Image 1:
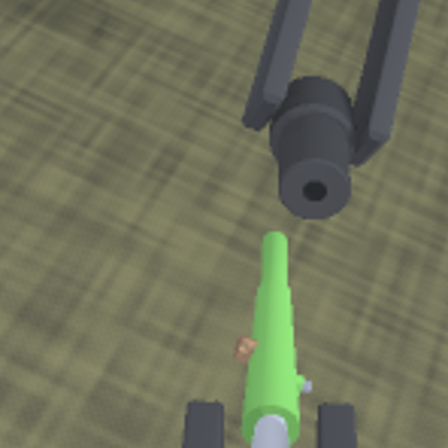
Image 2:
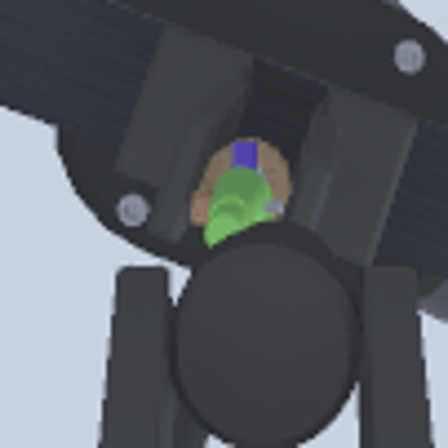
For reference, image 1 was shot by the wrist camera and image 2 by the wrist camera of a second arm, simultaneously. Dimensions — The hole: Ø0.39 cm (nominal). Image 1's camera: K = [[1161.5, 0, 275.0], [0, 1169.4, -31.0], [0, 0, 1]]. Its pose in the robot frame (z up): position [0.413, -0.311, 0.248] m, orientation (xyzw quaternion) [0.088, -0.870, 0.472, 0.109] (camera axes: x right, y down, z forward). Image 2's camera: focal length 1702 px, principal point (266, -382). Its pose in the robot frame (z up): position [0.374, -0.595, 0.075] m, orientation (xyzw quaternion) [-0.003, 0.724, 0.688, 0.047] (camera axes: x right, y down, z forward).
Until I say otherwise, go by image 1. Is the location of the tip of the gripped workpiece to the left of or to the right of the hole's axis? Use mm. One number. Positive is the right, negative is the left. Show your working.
Leading end at (274, 241), hole at (314, 191)
Gap along the axis ≈ 11.6 mm
Pushed straight in, it lands at (275, 194)
Its miss has a component of 39.1 px to the left
Scale that way ≈ 6.42 px/mm
Offset = 39.1 / 6.42 = 6.1 mm
Answer: -6.1
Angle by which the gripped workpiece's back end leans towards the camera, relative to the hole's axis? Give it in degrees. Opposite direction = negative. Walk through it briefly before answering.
If it were straight, the gripped workpiece would be seen about 38° from end-on
It's seen about 35° from end-on
Its back end leans 38 - 35 = 3° nearer to the camera, so its leading end points further from the camera
Answer: 3
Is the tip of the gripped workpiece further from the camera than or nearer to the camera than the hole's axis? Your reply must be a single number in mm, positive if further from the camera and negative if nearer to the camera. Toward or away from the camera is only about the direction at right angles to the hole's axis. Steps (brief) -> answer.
Leading end at (274, 241), hole at (314, 191)
Gap along the axis ≈ 11.6 mm
Pushed straight in, it lands at (275, 194)
Its miss has a component of 2.6 px further from the camera
Scale that way ≈ 5.36 px/mm
Offset = 2.6 / 5.36 = 0.5 mm
Answer: 0.5
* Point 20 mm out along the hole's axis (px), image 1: (317, 276)
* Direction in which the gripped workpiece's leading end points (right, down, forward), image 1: [0.01, -0.37, 0.93]
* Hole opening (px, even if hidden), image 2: (276, 287)
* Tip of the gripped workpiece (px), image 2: (223, 233)
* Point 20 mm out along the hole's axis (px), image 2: (285, 249)
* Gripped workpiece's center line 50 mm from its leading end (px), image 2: (245, 188)
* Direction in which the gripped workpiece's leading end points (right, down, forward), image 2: [-0.03, -0.24, -0.97]
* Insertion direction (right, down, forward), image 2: [-0.05, -0.20, -0.98]
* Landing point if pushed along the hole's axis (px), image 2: (214, 254)
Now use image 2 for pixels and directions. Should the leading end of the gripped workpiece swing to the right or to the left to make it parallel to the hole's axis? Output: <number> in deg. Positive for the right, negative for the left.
-1
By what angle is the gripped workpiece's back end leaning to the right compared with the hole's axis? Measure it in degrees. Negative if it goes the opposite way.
-1
